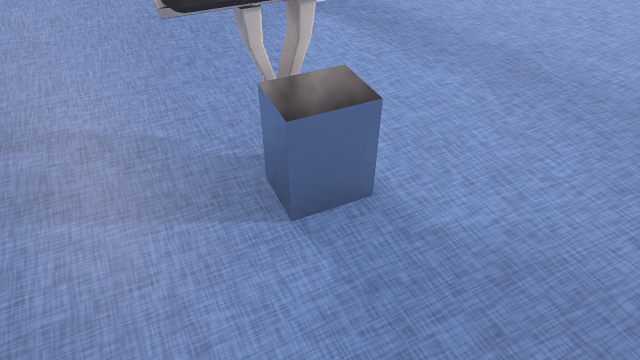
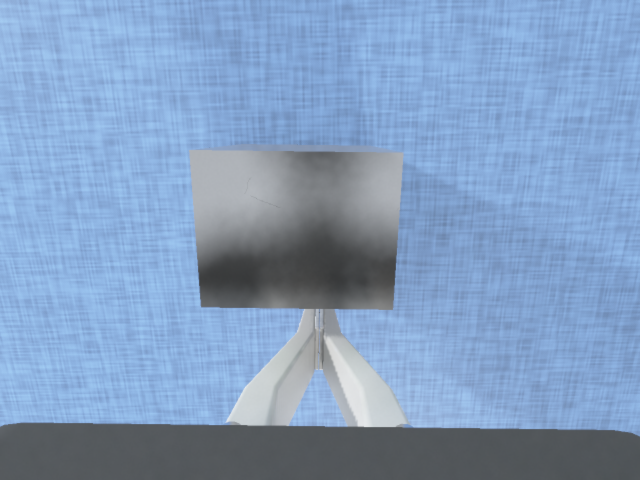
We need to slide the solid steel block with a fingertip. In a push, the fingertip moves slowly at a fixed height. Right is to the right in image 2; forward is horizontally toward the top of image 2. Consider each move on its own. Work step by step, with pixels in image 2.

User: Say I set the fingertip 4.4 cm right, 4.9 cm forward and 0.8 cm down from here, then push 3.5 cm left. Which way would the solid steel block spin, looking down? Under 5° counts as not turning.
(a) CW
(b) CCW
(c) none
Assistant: Center of mass: (302, 210)
Path: (427, 208) to (342, 207)
Looking along the push, its line passes 0.1 cm left of the center of mass.
That leaves almost no lever to turn it.
Answer: c

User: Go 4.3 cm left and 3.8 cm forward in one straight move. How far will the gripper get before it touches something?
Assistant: Path of the gripper's tip: (319, 326) to (208, 239)
Height above the table: 3.4 cm to 3.4 cm
After 2.7 cm, a finger hits the solid steel block at (299, 308).
Answer: About 2.7 cm

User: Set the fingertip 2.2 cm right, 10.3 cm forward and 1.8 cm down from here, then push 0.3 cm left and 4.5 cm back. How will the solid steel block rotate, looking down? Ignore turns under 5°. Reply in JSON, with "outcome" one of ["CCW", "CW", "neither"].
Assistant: Center of mass: (302, 210)
Path: (376, 68) to (364, 183)
Looking along the push, its line passes 2.5 cm left of the center of mass.
Pushing on the left turns it clockwise.
Answer: {"outcome": "CW"}

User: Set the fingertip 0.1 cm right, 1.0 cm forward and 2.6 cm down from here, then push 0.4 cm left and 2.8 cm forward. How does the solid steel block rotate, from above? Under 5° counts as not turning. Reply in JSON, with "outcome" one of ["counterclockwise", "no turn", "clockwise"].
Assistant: Center of mass: (302, 210)
Path: (321, 280) to (312, 223)
Looking along the push, its line passes 0.1 cm right of the center of mass.
That leaves almost no lever to turn it.
Answer: {"outcome": "no turn"}
